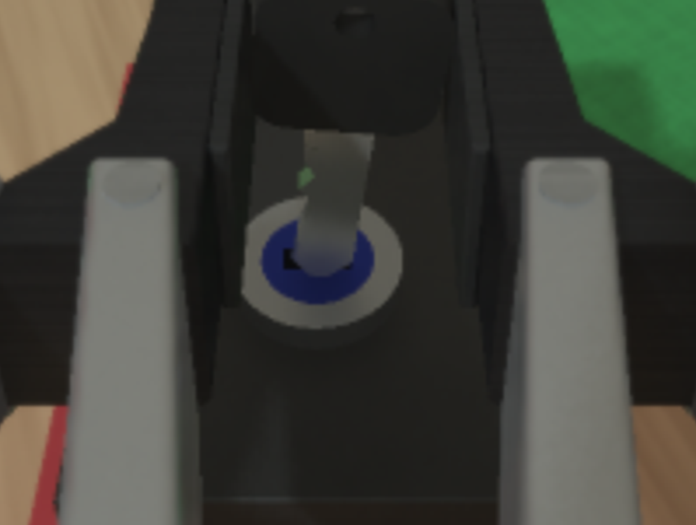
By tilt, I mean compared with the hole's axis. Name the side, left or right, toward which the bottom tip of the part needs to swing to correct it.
right
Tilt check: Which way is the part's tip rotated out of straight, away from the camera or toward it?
The tip is rotated 5° away from the camera.
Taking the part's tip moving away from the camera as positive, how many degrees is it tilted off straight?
5°
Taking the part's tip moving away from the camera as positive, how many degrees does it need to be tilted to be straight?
-5°
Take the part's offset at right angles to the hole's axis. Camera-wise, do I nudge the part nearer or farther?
farther
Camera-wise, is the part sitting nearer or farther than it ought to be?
nearer
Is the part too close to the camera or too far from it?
Too close
